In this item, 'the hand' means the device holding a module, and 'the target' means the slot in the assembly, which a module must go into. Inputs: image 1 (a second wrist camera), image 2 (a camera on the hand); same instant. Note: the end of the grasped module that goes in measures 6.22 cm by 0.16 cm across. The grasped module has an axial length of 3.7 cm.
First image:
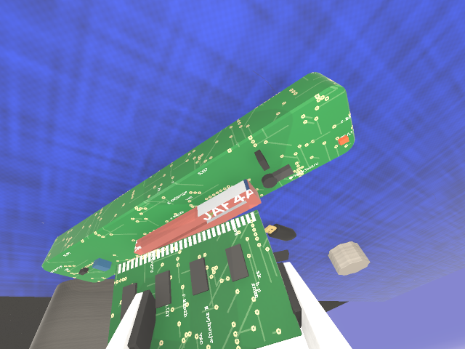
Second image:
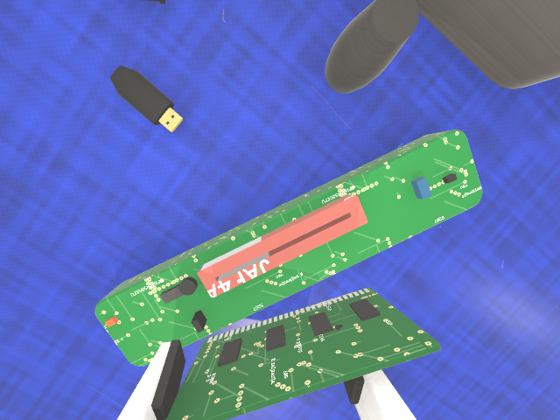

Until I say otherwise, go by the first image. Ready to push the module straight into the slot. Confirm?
No. Swing the module's back end 5° left and 9° towards the camera, pivoting on its leading end. Roll it 9° counterclockwise, as seen from its back end. Shift the module 4.8 mm right and 19.0 mm away from the camera. Then slide it straight in.
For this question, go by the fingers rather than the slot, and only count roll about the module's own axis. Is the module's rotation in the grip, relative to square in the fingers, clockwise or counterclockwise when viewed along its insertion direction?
Counterclockwise
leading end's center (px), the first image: (184, 239)
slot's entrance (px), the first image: (194, 228)
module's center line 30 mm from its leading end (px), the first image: (193, 333)
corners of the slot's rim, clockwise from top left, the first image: (149, 251), (244, 200), (246, 203), (152, 252)
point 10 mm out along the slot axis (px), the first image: (195, 246)
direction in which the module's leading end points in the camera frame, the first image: [-0.24, -0.76, 0.60]
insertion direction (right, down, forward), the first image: [-0.17, -0.66, 0.74]
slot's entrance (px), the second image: (283, 247)
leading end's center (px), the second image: (288, 314)
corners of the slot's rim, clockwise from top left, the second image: (216, 277), (348, 213), (350, 217), (218, 281)
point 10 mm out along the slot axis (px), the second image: (285, 255)
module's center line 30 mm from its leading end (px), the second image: (297, 368)
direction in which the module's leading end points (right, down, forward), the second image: [-0.03, 0.00, 1.00]
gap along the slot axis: 17.2 mm
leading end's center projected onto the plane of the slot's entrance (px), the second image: (284, 290)
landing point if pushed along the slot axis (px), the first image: (184, 205)
